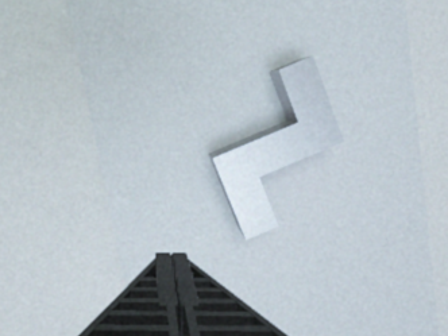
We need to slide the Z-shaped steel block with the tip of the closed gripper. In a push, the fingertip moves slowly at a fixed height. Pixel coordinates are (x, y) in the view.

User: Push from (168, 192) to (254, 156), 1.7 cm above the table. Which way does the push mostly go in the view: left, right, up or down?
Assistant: right

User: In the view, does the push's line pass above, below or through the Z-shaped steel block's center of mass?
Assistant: Through it

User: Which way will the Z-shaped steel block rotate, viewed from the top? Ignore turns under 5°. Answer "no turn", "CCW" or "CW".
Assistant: no turn
